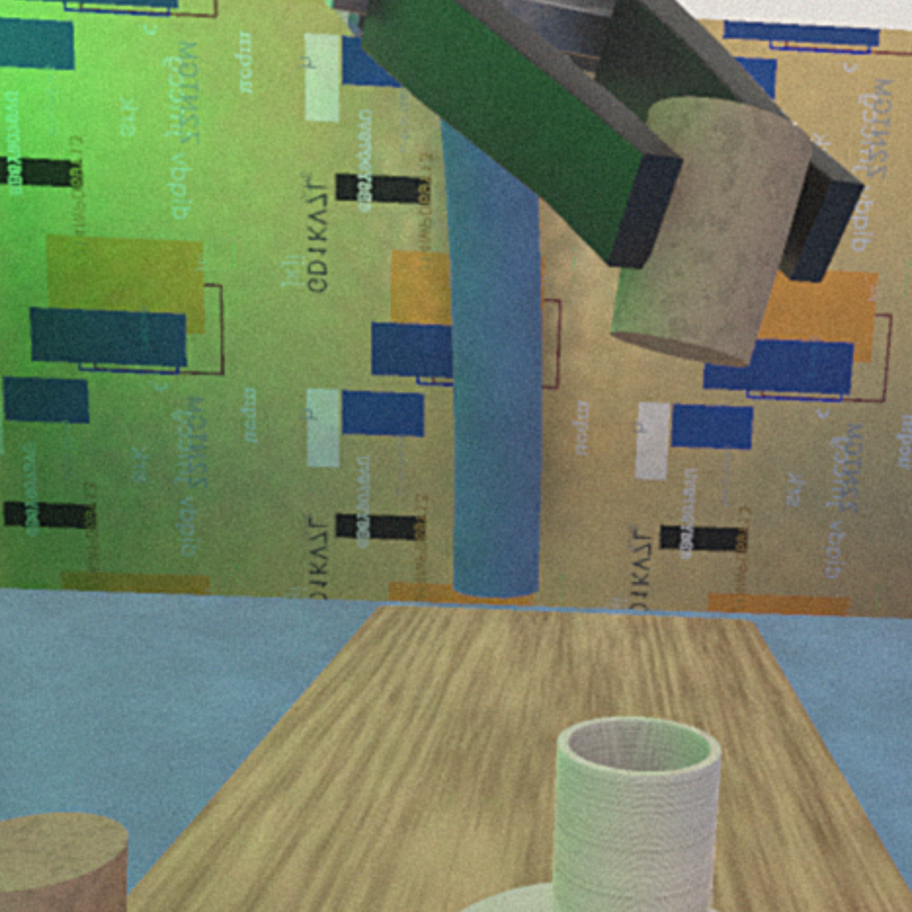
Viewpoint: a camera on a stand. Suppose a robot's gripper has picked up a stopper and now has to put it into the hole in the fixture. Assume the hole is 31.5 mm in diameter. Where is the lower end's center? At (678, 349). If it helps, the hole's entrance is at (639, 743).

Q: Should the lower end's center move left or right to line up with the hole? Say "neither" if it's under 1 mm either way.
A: Left

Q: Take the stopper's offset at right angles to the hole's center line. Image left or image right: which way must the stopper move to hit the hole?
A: Image left

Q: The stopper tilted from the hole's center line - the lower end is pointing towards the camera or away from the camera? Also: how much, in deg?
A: Towards, 6.1 degrees

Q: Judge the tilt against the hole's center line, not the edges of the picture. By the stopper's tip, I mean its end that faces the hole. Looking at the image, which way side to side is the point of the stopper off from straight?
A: Left

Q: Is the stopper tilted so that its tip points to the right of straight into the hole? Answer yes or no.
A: no

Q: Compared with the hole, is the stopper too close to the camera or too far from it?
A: Too close

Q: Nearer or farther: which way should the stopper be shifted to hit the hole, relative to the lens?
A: Farther

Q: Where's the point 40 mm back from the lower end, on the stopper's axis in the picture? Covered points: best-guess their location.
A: (725, 149)

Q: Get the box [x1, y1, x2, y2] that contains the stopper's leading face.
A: [609, 331, 748, 366]

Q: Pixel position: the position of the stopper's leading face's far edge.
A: (676, 356)

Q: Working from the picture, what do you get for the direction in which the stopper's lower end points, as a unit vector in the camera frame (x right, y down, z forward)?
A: [-0.23, 0.97, 0.08]

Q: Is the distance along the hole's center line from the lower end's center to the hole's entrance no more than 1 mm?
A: No

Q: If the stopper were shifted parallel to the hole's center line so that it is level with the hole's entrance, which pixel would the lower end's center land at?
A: (656, 755)
